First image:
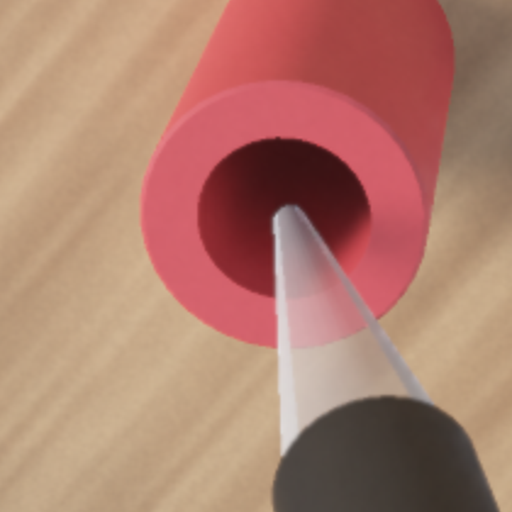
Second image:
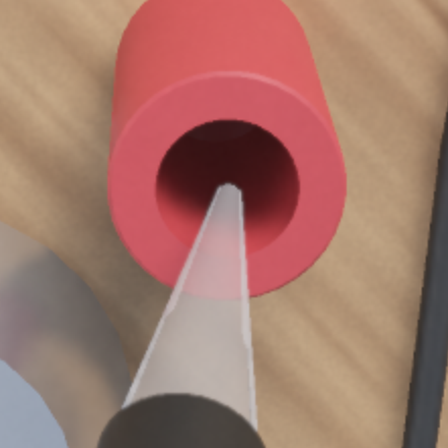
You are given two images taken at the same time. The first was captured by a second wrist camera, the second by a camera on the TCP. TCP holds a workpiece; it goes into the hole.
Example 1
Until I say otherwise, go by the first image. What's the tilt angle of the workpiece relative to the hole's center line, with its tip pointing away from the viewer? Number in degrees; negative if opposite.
-1
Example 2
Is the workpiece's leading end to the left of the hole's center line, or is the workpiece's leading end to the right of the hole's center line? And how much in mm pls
0 mm
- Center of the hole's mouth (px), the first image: (284, 219)
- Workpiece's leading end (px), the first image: (289, 219)
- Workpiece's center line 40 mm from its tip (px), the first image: (373, 475)
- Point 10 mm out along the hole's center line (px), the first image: (270, 264)
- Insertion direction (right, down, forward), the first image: [-0.07, -0.34, 0.94]
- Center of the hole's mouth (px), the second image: (227, 189)
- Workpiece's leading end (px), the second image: (228, 195)
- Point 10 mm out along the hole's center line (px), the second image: (231, 222)
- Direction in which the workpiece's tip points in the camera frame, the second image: [0.06, -0.54, 0.84]
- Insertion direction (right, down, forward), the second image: [-0.07, -0.34, 0.94]
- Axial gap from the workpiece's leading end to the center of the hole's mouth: 0 mm
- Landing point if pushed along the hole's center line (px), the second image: (228, 193)
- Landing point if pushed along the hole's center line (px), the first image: (290, 217)
